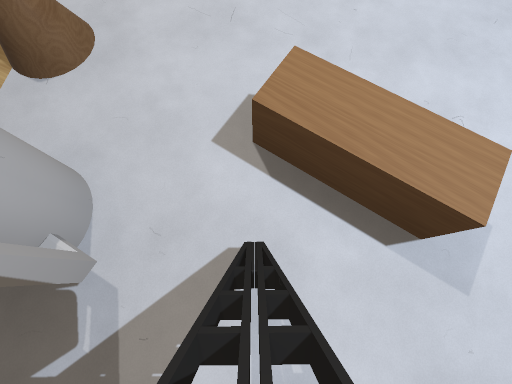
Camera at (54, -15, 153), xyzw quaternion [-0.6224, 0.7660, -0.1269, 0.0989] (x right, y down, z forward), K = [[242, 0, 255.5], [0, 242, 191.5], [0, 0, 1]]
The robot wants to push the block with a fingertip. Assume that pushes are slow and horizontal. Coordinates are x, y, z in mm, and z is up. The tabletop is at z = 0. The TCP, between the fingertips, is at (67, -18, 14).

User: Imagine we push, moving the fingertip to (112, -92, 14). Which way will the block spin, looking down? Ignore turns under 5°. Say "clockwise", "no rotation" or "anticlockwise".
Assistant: no rotation

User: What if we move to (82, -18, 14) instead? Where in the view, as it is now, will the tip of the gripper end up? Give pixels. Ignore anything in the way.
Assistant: (248, 223)
